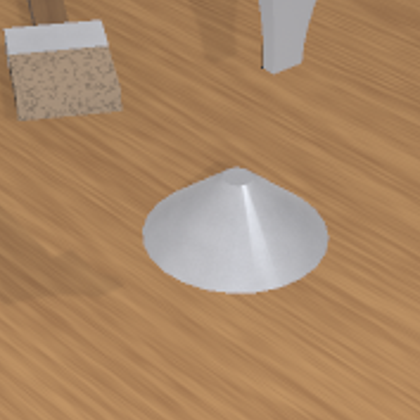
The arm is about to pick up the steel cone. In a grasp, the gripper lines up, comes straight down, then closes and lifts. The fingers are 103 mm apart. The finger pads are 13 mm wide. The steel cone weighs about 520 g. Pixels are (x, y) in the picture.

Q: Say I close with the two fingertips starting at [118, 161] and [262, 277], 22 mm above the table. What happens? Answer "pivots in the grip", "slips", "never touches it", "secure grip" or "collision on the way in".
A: never touches it
